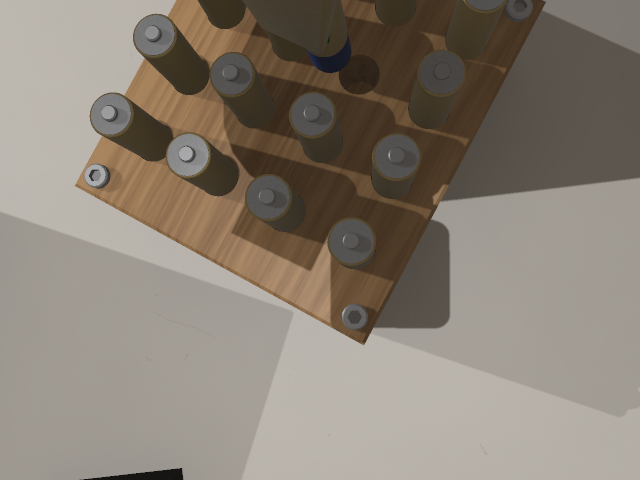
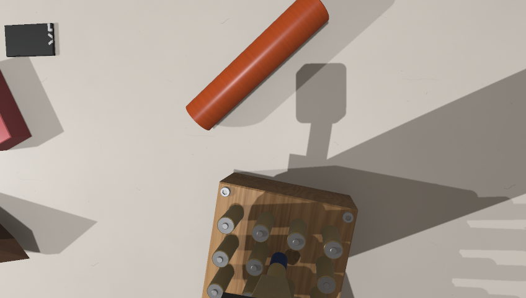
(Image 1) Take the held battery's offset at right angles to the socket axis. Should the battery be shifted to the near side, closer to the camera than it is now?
Yes

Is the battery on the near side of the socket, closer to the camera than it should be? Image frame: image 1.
No

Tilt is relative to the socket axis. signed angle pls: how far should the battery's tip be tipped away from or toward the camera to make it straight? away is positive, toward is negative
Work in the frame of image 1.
-4°

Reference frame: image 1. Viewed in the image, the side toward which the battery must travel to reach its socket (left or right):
Right
